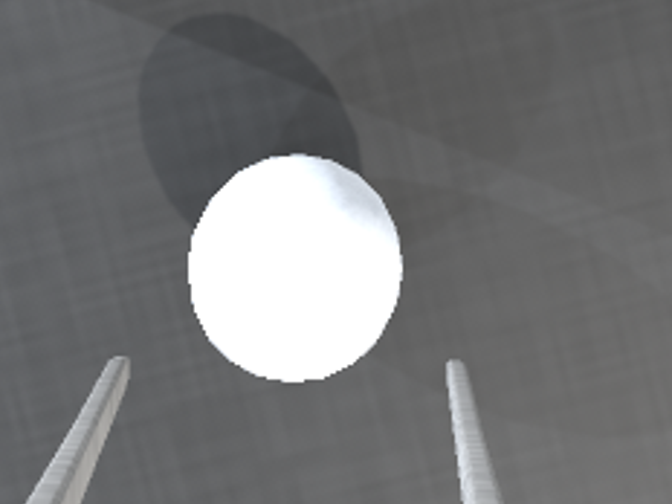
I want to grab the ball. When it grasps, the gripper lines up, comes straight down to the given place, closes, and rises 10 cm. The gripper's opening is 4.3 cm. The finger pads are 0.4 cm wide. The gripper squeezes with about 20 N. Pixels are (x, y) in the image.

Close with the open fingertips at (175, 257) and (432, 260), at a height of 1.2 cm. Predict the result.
It's held firmly, and lifts cleanly.
